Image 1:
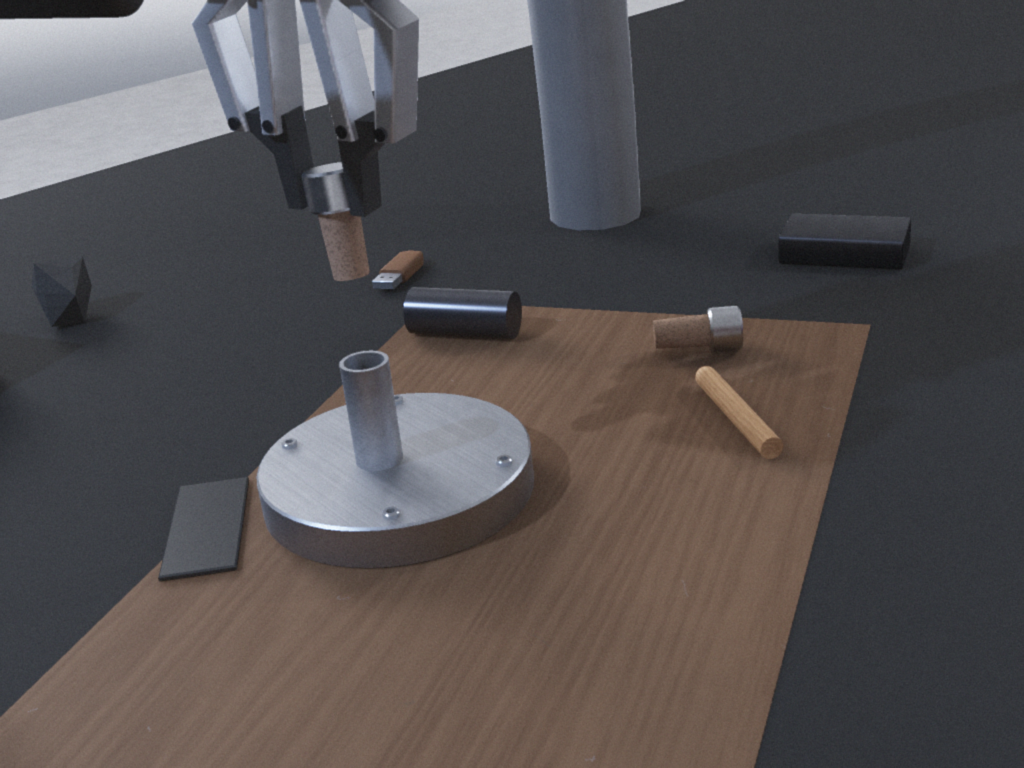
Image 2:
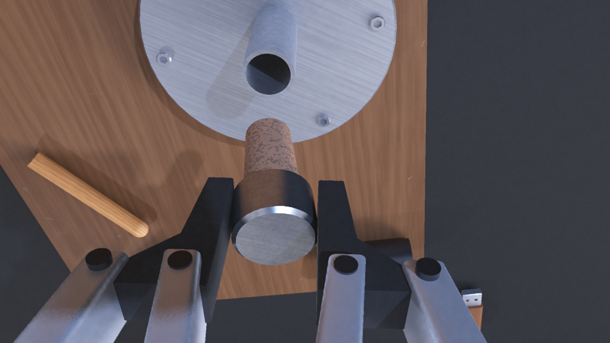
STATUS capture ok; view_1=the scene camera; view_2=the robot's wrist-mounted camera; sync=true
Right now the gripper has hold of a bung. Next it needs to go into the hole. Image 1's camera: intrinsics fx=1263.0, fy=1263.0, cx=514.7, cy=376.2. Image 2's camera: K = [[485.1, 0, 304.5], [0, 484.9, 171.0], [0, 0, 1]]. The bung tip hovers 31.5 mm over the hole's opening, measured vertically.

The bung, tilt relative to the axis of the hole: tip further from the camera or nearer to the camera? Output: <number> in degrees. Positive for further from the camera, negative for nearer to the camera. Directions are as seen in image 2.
-3

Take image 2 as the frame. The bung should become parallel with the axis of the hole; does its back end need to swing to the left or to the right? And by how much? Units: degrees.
7° left

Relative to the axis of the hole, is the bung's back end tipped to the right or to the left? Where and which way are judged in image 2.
right

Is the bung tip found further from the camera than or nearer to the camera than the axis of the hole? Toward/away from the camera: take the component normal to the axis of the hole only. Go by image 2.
further

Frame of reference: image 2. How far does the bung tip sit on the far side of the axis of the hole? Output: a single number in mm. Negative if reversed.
3
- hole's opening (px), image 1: (363,361)
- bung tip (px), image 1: (351,275)
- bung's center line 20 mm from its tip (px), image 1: (340,220)
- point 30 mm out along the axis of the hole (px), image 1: (351,283)
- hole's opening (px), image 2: (268,74)
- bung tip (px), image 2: (268,136)
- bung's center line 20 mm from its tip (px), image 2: (271,184)
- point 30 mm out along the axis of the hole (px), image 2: (260,123)
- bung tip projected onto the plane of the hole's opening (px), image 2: (274,84)
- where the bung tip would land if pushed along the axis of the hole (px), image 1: (364,356)
